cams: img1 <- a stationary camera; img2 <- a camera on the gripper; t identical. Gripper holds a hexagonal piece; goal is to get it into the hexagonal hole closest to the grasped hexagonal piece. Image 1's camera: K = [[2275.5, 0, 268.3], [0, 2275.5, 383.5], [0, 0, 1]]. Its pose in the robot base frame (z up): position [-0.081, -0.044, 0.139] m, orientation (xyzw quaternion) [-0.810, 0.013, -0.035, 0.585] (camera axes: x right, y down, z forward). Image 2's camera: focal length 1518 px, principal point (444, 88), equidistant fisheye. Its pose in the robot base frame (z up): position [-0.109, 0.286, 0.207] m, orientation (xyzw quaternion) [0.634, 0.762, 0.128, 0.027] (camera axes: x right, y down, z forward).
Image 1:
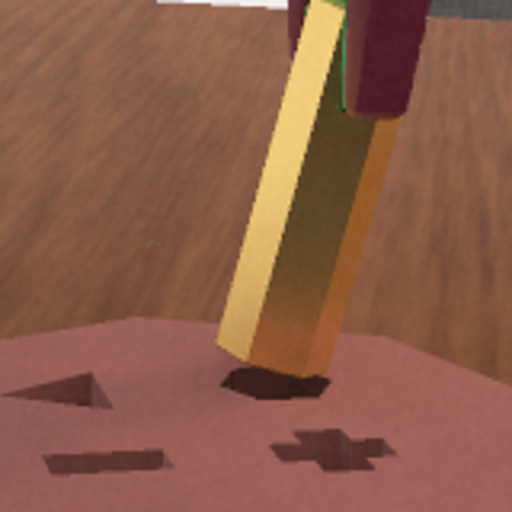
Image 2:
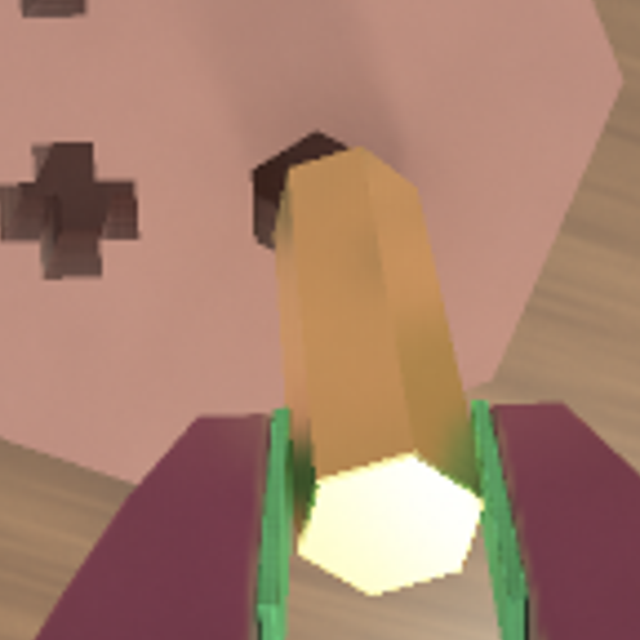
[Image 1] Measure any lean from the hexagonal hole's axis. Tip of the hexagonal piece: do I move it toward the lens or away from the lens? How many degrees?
Away from the lens, 5°
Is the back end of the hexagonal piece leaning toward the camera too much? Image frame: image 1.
No
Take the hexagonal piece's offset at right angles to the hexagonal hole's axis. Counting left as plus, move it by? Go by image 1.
-0.9 mm
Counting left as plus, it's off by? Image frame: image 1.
0.9 mm
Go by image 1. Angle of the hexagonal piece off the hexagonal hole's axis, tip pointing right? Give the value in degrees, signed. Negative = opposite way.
-13
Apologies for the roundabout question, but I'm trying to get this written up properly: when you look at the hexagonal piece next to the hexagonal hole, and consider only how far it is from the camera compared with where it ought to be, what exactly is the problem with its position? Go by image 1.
It's too far from the camera
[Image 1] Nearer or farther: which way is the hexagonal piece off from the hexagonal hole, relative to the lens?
Farther
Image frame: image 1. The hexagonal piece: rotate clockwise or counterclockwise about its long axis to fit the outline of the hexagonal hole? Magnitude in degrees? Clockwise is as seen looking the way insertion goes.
counterclockwise, 13 deg
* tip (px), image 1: (271, 360)
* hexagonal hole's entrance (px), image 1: (276, 382)
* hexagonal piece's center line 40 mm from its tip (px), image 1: (338, 122)
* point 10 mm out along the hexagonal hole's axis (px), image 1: (278, 323)
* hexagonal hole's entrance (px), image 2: (318, 203)
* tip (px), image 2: (345, 209)
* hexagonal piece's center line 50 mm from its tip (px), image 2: (383, 475)
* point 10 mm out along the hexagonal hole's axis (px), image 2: (322, 228)
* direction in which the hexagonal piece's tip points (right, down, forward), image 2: [-0.13, -0.45, 0.88]
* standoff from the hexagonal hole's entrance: 2.9 mm
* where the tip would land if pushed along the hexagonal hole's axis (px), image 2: (343, 202)
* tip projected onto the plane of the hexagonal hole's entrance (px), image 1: (270, 376)
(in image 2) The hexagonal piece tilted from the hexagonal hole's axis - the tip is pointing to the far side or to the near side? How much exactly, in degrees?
near side, 14 deg
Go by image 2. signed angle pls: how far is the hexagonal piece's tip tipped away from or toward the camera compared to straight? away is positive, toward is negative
-14°
